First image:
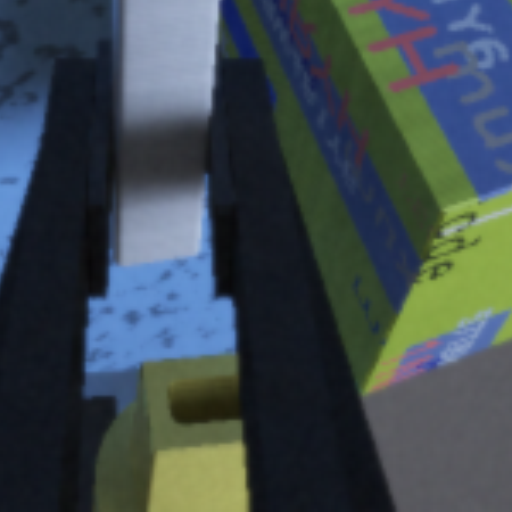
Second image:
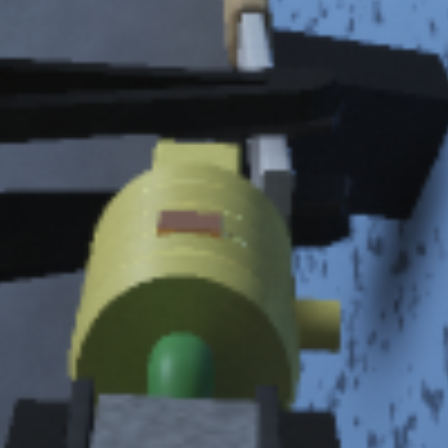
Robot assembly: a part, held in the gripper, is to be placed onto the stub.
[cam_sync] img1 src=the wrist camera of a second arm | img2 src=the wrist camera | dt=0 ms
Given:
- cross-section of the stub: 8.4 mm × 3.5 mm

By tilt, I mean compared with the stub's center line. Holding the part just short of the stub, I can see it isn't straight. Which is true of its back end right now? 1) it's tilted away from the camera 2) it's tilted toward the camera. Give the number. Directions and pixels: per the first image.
2

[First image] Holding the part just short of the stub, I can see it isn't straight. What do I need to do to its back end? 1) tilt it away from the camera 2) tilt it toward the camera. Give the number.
1

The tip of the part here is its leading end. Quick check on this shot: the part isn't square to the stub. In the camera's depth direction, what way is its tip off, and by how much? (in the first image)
Away from the camera, 3.0°

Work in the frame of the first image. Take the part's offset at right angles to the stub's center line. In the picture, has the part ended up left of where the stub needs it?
No

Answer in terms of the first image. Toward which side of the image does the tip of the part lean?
Right

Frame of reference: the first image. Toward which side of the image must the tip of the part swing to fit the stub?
Left

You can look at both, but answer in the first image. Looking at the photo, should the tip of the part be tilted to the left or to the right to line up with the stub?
To the left.

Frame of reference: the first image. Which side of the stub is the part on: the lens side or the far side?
the lens side

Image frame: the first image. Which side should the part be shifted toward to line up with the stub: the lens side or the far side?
the far side
